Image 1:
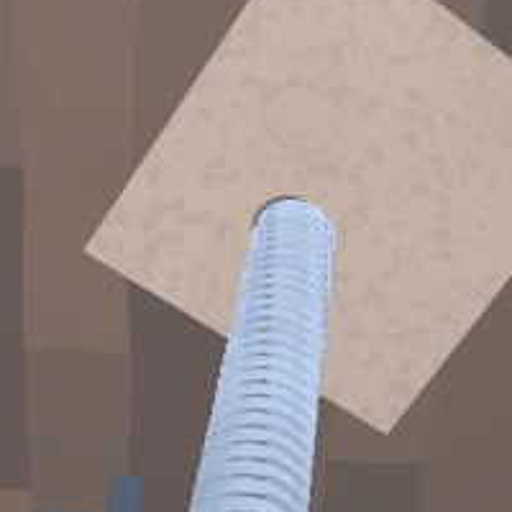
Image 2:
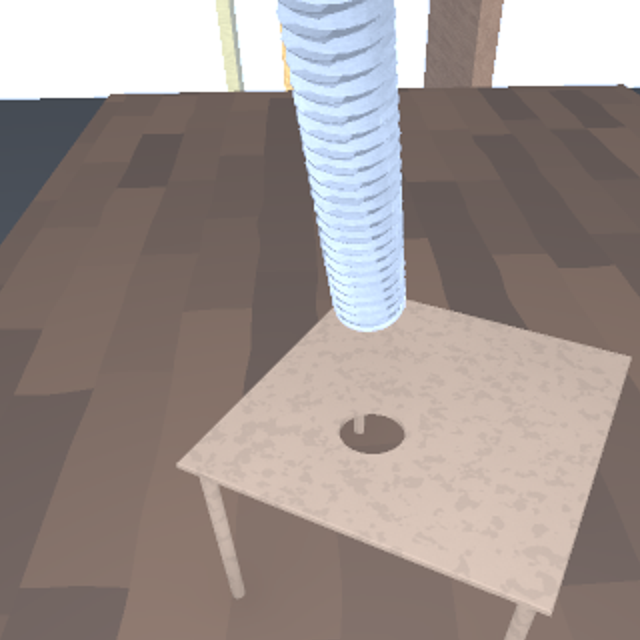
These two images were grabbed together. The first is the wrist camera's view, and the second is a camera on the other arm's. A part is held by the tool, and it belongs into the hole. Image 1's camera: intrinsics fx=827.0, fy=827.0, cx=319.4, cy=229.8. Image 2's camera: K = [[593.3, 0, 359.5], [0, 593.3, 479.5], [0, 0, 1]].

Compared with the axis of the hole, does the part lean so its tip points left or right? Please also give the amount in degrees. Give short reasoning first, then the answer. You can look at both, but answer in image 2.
Tip at (369, 304)
50 mm back along its center line: (350, 134)
If it were straight, that would be at (373, 92)
The difference has a component of 21.0 px left
At about 4.88 px/mm, that's 21.0 / 4.88 = 4.3 mm
Its rear end leans asin(4.3 / 50) = 5° that way, so its tip points right
Final answer: Right, 5°

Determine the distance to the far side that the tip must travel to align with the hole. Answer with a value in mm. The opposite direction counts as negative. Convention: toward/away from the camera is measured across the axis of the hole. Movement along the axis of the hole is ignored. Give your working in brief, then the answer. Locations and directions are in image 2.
Image 2: tip at (369, 304), hole at (372, 431)
Image 1: tip at (294, 231), hole at (286, 229)
Let g be the gap along the axis, d the offset away from image 2's camera, and s the offset to the right in image 2
s ≈ -1.5 mm
In image 2 it looks 34.5 mm out along the axis: 0.74 g + 0.67 d = 34.5
In image 1 it looks 0.7 mm out along the axis: 0.28 g - 0.91 d + 0.31 s = 0.7
Solving: g = 37.4 mm, d = 10.2 mm
Final answer: -10.2

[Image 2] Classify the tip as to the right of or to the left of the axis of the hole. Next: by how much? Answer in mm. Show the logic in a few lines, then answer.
Tip at (369, 304), hole at (372, 431)
Gap along the axis ≈ 37.4 mm
Pushed straight in, it lands at (367, 409)
Its miss has a component of 4.9 px left
Scale that way ≈ 3.18 px/mm
Offset = 4.9 / 3.18 = 1.5 mm
Final answer: Left, 1.5 mm

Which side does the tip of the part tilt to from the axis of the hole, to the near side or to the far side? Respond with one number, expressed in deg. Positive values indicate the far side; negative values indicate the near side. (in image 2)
19
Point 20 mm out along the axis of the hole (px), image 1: (290, 250)
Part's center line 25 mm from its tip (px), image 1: (284, 295)
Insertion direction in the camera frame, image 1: [-0.08, -0.28, 0.96]
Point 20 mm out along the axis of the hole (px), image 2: (373, 378)
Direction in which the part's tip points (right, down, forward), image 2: [0.09, 0.40, 0.91]
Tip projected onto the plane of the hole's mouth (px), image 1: (287, 195)
